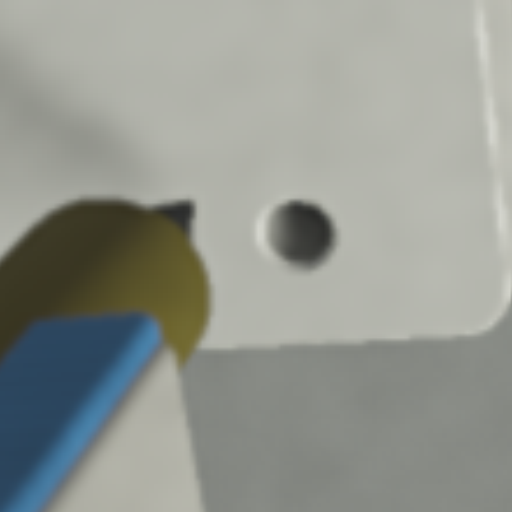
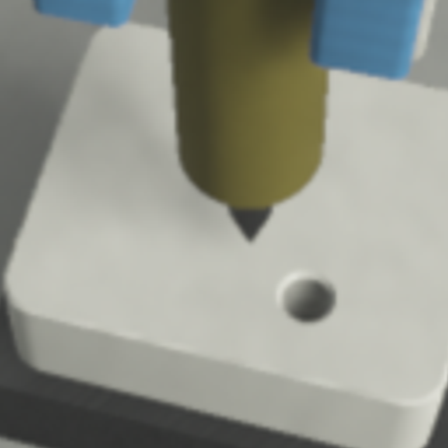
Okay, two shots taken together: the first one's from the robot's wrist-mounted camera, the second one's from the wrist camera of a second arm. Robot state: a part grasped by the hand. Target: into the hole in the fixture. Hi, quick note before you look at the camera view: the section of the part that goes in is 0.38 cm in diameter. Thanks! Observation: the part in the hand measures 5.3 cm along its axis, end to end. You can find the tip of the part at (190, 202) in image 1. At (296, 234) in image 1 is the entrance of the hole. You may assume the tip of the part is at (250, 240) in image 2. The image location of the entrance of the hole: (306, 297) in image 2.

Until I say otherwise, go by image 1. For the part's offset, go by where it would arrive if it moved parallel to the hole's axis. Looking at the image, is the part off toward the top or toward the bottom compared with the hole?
It's off toward the top of the image.
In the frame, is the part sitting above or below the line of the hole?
Above
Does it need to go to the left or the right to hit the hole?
right
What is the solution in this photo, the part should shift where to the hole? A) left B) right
B
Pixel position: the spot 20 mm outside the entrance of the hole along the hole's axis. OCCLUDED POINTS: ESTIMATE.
(219, 349)
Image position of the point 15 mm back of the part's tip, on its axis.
(115, 286)
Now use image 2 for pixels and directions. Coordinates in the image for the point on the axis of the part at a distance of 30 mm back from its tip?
(250, 40)
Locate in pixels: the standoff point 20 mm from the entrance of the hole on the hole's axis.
(322, 180)
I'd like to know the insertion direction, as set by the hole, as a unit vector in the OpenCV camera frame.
[0.04, 0.46, 0.89]
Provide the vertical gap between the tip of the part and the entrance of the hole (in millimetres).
2 mm
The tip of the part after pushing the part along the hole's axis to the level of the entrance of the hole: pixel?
(249, 251)
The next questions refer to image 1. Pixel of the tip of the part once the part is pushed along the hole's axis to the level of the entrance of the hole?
(197, 193)
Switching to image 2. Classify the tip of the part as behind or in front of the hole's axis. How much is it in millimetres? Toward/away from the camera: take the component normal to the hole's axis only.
behind, 4 mm
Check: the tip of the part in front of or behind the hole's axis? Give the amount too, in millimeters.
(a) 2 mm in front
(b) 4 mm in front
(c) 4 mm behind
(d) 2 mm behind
c
